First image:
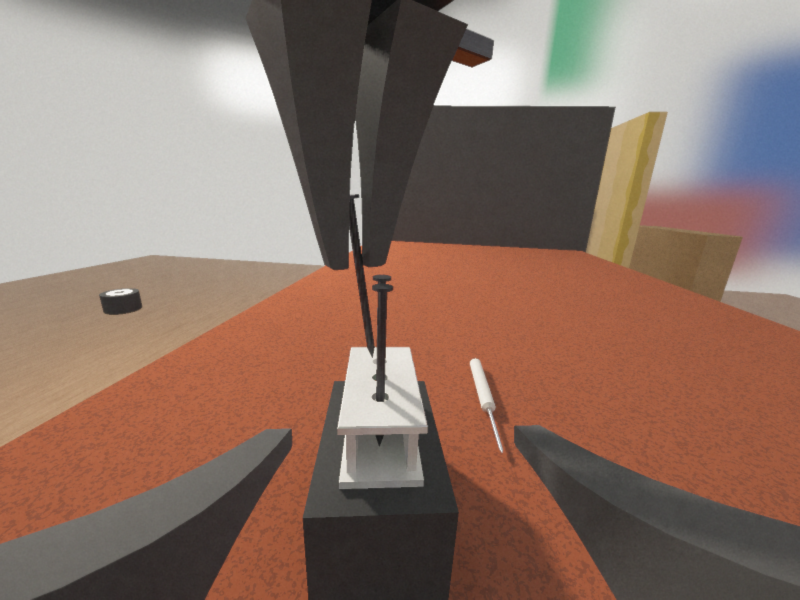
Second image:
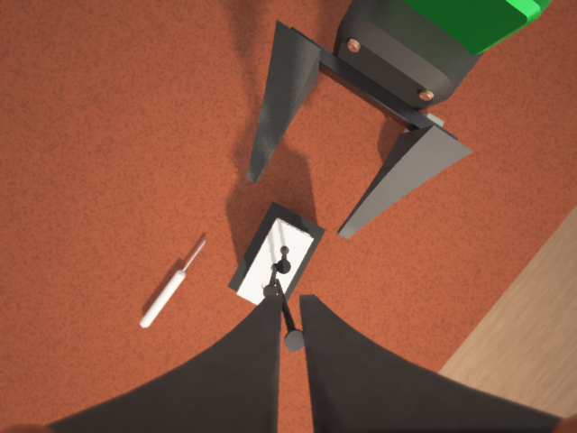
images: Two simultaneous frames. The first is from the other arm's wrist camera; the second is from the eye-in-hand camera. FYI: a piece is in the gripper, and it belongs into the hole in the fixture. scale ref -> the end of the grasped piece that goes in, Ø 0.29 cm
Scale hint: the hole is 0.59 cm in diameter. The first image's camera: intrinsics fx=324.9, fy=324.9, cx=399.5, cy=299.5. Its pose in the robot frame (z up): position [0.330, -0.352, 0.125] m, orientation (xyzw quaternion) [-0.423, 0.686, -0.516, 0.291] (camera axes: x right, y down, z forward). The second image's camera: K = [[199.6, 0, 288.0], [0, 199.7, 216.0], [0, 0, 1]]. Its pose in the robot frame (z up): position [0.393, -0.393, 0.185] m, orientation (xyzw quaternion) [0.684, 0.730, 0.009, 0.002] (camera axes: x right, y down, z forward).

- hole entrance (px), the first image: (379, 361)
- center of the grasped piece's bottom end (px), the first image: (372, 357)
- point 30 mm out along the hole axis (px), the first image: (381, 291)
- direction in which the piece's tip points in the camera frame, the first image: [0.09, 0.92, 0.37]
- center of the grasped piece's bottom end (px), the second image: (276, 278)
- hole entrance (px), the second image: (265, 285)
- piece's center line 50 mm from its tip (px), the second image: (290, 325)
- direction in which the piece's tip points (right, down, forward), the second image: [-0.16, -0.02, 0.99]
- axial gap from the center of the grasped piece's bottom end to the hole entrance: 6 mm
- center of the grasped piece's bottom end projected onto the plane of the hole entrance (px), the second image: (276, 275)
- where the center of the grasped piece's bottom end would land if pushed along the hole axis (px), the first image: (372, 372)
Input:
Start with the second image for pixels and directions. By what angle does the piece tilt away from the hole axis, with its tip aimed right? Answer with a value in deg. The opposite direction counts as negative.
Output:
-8.5
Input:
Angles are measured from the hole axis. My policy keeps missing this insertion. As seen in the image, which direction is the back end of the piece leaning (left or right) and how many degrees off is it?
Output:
Right, 8.5 degrees
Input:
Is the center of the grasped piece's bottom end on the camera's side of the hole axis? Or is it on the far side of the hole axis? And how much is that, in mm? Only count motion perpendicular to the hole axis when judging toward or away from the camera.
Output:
camera's side, 8 mm
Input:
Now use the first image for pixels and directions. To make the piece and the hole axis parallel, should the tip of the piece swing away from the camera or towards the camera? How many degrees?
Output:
towards, 4.0°
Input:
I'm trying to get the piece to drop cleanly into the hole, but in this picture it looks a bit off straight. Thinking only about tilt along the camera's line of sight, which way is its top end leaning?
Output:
Toward the camera
